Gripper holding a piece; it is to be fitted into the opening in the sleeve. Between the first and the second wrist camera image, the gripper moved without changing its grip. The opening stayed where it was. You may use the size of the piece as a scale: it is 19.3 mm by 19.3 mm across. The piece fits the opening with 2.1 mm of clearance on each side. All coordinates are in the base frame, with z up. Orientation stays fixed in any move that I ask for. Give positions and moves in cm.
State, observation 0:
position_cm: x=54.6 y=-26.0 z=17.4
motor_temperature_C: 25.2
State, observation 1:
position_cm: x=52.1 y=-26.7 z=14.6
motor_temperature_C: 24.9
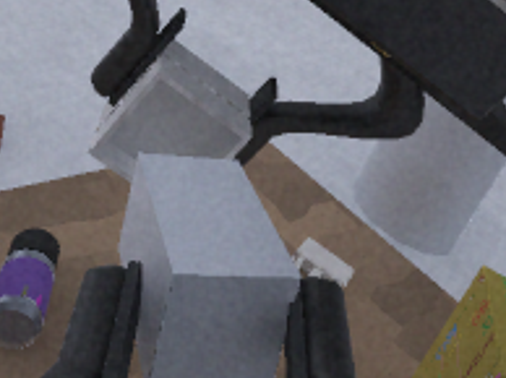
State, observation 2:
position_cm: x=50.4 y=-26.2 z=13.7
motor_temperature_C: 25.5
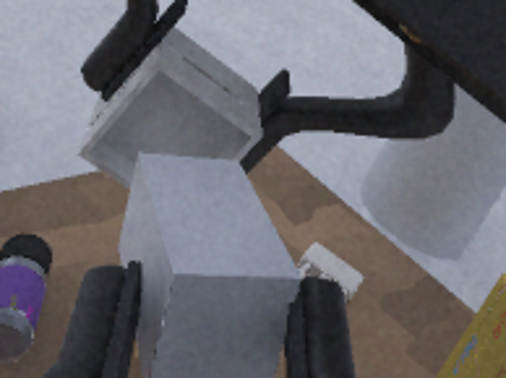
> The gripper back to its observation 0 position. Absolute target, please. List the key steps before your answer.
Now at x=50.4 y=-26.2 z=13.7
Move by x=4.2 y=0.2 z=3.7
x: 50.4 + 4.2 = 54.6
y: -26.2 + 0.2 = -26.0
z: 13.7 + 3.7 = 17.4
So: x=54.6 y=-26.0 z=17.4
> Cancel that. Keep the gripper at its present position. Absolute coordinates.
x=50.4 y=-26.2 z=13.7
